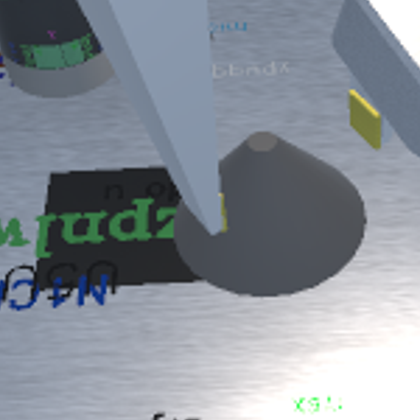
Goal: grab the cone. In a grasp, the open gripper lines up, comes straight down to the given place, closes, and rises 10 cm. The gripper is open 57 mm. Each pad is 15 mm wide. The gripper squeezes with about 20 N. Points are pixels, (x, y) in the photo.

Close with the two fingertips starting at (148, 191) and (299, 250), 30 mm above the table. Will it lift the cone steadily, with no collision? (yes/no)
no
